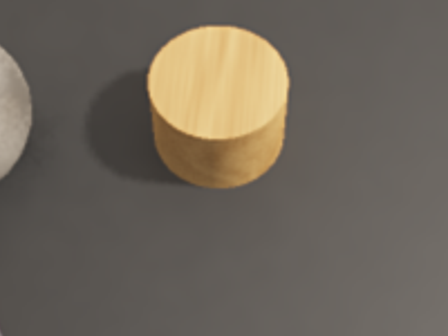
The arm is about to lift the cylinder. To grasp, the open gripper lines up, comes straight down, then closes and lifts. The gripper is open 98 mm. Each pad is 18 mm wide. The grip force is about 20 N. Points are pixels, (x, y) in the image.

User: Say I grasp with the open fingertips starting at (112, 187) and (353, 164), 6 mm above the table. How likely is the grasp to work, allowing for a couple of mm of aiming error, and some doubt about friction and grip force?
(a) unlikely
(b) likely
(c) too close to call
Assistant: c
